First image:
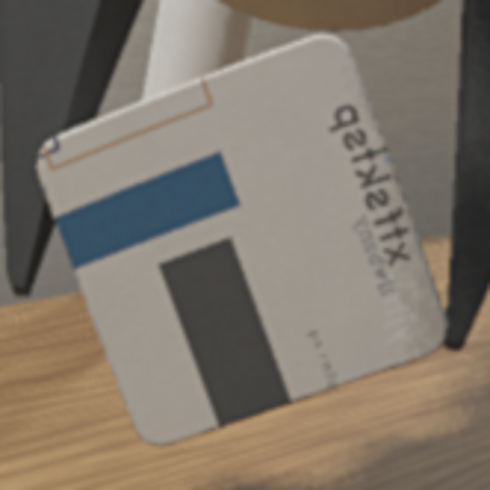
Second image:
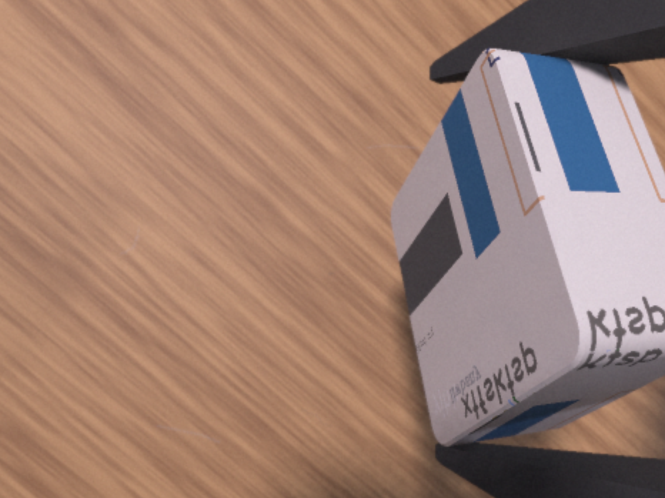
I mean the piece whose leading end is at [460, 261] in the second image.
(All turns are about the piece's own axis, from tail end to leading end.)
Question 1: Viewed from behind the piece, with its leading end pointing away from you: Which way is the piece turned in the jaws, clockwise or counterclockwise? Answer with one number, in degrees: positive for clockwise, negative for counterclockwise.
27
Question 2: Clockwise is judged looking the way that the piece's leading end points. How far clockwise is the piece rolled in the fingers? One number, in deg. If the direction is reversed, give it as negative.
27
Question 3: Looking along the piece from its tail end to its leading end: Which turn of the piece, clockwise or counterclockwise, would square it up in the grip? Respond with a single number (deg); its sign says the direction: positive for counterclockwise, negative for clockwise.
27
